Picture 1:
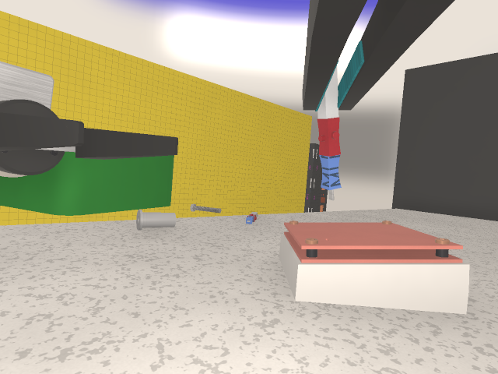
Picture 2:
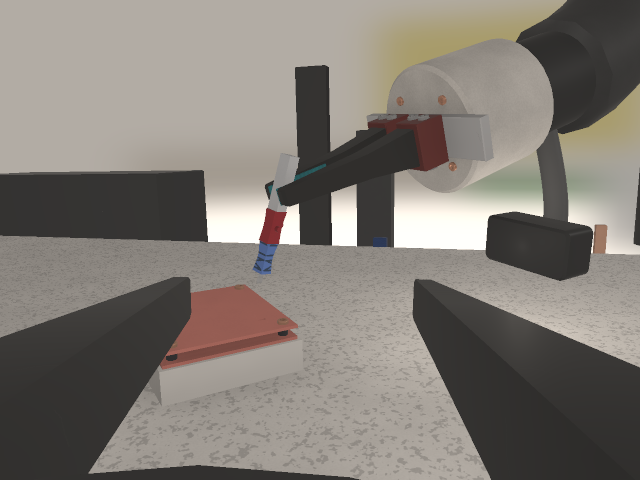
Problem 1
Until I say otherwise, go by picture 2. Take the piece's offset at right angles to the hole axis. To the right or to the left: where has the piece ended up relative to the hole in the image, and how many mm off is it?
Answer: To the left, 1 mm
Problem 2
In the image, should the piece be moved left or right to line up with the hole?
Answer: Right
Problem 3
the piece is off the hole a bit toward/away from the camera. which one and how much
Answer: away, 2 mm
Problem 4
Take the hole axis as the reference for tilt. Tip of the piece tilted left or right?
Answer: Left
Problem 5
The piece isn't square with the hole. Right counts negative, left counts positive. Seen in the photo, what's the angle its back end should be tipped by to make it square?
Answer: 14°
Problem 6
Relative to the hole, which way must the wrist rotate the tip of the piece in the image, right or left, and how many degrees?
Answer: Right, 14 degrees
